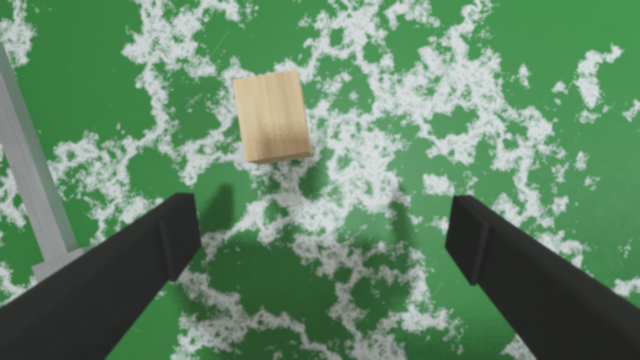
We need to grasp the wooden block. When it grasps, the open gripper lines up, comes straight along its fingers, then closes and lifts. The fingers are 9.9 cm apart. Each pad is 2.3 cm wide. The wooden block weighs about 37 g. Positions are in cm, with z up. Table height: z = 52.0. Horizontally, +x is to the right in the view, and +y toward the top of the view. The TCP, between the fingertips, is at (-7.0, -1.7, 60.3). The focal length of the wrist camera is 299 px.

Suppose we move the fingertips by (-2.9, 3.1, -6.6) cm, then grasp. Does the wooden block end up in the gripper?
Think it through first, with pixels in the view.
Open fingertips: (195, 155) and (355, 156)
Their height above the table: 1.7 cm
Way in: clear.
The fingers overlap it by 2.0 cm from their tips.
Width at the pads: 3.7 cm
Once gripped, the pads press on it head-on.
Weight: about 37 g
Center of mass: (276, 122)
The pads can hold that.
Answer: Yes.
